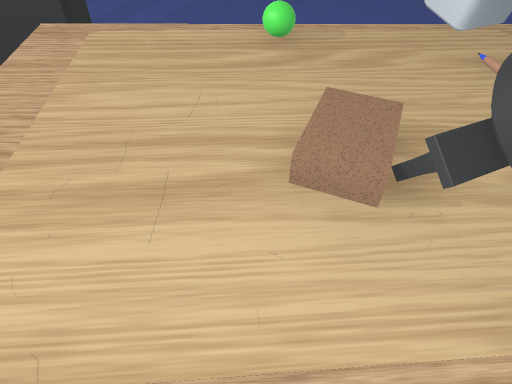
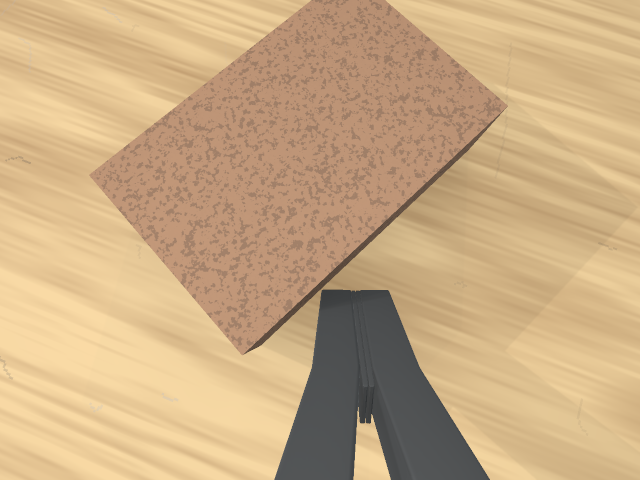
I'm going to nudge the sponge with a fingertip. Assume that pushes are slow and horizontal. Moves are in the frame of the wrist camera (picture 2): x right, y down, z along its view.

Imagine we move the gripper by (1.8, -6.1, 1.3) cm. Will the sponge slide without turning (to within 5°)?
No

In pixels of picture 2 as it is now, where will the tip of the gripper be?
(403, 121)

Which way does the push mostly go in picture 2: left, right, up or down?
up

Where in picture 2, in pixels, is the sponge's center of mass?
(304, 160)

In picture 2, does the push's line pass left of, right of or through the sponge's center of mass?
Right of it

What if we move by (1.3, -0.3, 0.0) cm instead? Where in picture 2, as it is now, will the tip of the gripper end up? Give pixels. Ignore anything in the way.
(395, 296)
